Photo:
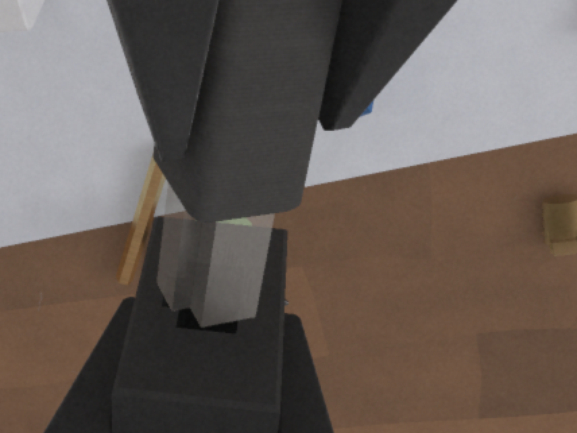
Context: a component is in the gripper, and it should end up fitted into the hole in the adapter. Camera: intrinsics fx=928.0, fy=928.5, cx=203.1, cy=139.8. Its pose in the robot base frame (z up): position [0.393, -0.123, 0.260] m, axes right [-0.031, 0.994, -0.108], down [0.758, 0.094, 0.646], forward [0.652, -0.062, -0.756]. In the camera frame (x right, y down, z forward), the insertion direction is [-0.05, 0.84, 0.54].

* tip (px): (208, 290)
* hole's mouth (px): (211, 295)
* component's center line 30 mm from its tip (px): (243, 56)
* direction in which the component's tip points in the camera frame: [-0.11, 0.86, 0.51]
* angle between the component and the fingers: 19°
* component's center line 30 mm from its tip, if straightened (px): (223, 59)
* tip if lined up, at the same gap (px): (213, 259)
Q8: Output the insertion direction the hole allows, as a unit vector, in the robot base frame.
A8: [0.99, 0.00, 0.14]
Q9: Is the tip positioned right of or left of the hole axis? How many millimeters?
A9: left, 0.3 mm
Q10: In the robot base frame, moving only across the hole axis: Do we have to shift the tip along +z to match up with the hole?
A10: no
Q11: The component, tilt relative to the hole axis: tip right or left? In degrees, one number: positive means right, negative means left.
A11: -4
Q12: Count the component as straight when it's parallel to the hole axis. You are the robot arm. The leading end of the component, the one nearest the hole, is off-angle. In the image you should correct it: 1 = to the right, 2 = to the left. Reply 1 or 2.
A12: 1
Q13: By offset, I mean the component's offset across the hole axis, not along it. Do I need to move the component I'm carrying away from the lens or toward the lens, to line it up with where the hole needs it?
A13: I need to move it away from the lens.
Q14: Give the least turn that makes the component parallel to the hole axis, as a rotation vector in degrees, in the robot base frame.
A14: [-1, 3, 4]
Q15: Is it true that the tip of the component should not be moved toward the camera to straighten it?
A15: Yes
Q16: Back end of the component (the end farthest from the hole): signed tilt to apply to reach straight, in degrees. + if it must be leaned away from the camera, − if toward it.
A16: -2°
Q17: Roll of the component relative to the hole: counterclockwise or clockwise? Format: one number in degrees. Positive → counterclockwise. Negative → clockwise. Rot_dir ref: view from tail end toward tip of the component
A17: 28
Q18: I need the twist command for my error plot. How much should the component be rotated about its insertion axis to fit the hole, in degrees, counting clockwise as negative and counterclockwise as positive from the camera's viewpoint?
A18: -28°
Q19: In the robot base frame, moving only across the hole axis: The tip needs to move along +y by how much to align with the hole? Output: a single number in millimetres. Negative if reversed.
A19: 0.0
